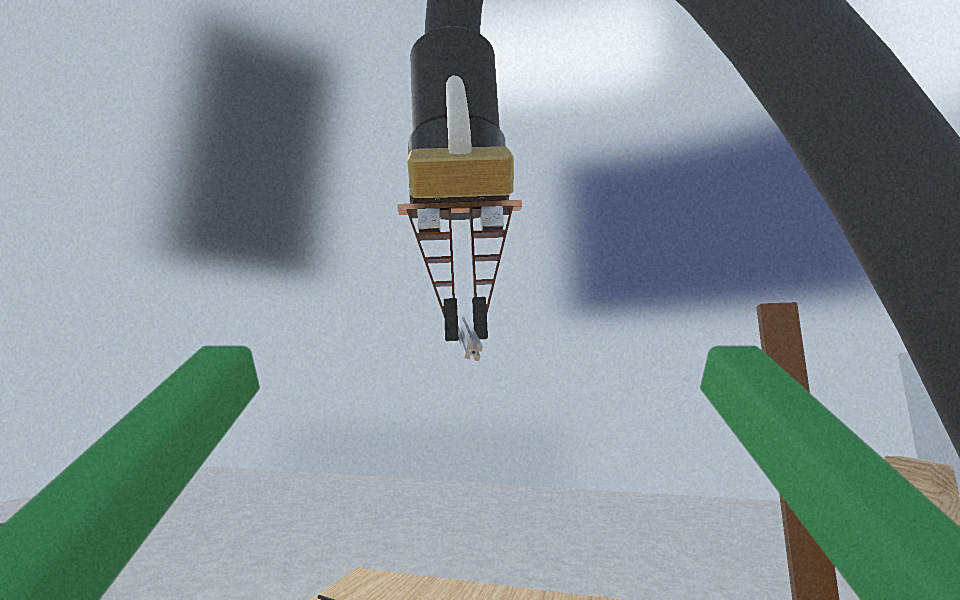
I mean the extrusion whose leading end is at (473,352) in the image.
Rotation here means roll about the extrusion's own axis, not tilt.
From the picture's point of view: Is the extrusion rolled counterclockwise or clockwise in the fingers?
Clockwise
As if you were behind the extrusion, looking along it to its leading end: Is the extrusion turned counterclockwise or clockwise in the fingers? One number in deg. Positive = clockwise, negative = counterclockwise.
-16
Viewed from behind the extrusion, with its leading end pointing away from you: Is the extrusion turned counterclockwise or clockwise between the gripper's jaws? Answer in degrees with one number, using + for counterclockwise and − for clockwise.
16
